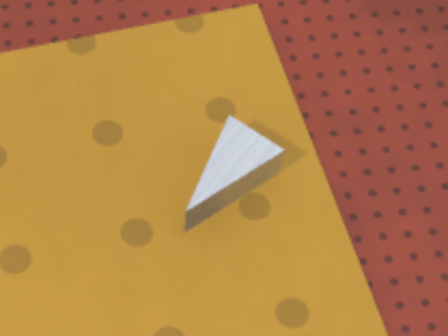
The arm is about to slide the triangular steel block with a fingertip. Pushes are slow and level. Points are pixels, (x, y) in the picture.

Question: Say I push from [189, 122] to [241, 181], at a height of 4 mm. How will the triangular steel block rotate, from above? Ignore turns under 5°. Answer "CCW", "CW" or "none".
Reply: CW
